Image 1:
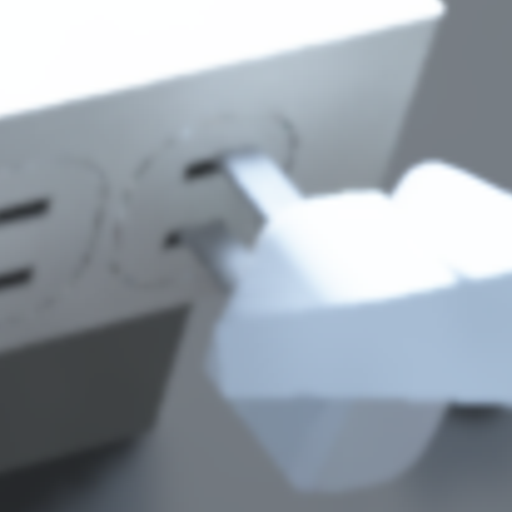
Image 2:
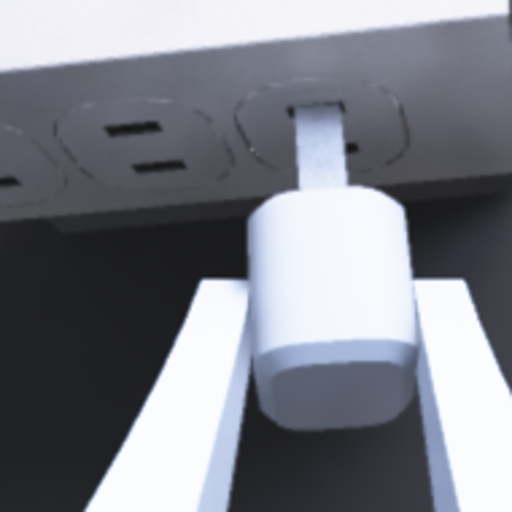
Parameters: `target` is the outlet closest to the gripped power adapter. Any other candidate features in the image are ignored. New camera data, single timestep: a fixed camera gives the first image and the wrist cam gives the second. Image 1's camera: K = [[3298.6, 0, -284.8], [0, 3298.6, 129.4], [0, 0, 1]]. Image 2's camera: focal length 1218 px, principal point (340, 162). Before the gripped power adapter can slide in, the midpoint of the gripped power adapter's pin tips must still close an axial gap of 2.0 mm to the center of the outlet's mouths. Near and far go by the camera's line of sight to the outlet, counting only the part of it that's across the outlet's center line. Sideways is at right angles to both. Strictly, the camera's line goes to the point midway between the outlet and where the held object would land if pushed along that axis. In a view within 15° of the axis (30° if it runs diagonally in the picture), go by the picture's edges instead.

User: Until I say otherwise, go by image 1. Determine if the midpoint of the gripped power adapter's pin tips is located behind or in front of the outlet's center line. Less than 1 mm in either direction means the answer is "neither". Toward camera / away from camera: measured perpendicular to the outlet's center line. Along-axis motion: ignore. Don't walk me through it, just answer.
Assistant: In front
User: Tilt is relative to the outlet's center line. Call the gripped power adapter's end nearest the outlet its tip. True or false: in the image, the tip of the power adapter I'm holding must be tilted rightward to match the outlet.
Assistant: True
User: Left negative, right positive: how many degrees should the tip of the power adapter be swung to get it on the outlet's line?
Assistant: 4°
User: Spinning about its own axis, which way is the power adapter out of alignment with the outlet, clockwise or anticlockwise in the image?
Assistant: It's out clockwise.
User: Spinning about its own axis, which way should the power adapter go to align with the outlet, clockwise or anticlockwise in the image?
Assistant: It should go anticlockwise.
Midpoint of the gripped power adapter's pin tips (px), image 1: (215, 189)
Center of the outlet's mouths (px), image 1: (202, 201)
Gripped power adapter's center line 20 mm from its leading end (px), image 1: (302, 296)
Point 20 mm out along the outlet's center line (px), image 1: (279, 313)
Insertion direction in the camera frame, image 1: [-0.38, -0.68, 0.62]
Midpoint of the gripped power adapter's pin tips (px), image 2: (317, 129)
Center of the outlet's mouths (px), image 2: (324, 130)
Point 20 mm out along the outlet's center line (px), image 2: (326, 255)
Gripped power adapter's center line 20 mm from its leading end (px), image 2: (327, 254)
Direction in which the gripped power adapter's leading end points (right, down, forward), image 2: [-0.07, -0.87, 0.49]
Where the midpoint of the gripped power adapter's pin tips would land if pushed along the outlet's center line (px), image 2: (317, 117)
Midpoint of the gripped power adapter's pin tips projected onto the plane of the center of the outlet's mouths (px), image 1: (208, 178)
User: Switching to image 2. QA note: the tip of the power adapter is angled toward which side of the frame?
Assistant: Left
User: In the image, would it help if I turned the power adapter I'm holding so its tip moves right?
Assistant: Yes
